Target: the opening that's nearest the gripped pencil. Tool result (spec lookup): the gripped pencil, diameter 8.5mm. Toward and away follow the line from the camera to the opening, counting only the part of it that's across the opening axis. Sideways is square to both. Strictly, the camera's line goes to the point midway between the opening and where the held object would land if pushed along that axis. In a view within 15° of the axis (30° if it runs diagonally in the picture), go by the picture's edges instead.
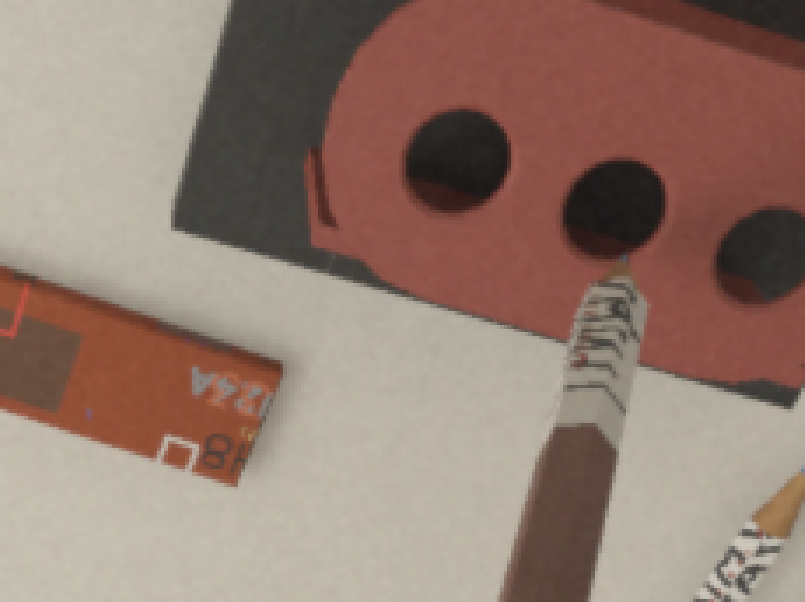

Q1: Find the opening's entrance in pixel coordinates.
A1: [616, 213]
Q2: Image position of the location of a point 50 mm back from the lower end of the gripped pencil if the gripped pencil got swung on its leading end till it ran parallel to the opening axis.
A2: [714, 438]
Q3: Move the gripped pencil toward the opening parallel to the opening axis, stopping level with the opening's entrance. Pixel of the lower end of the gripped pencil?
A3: [617, 244]
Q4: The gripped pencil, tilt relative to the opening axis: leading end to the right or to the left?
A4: right
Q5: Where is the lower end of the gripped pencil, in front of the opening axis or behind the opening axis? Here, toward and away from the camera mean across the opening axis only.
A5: behind
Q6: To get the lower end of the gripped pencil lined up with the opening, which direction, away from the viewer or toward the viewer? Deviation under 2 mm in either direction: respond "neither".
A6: toward
